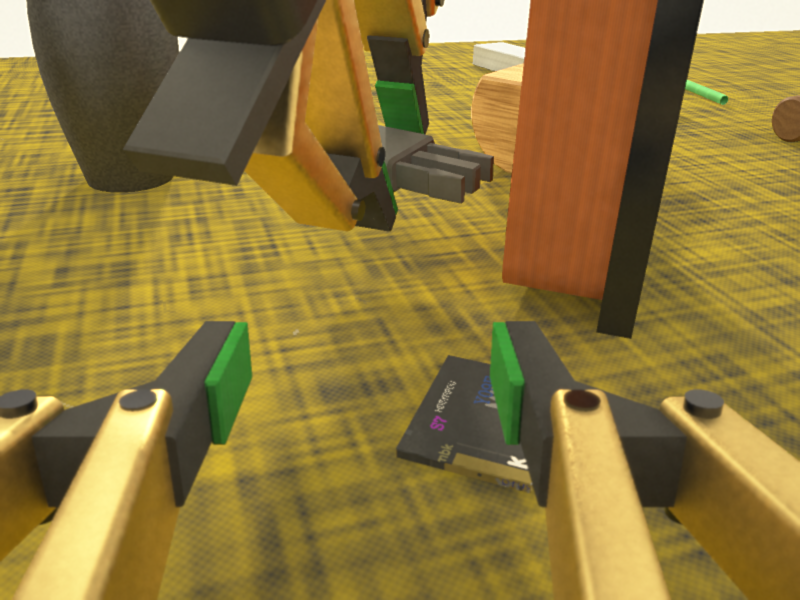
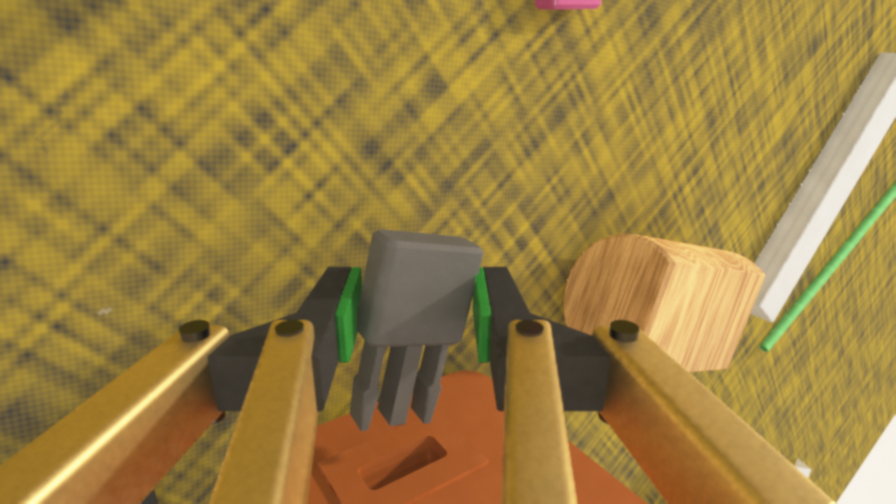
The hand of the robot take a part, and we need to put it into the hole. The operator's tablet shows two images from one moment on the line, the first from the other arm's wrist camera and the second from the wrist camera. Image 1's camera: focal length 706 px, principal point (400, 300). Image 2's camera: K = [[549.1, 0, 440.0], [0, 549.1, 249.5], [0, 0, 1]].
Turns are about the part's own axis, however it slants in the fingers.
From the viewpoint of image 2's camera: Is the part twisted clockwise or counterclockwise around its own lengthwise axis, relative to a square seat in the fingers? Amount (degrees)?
Counterclockwise, 29.5 degrees
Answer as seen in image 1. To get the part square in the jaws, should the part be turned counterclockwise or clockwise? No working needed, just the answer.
Counterclockwise
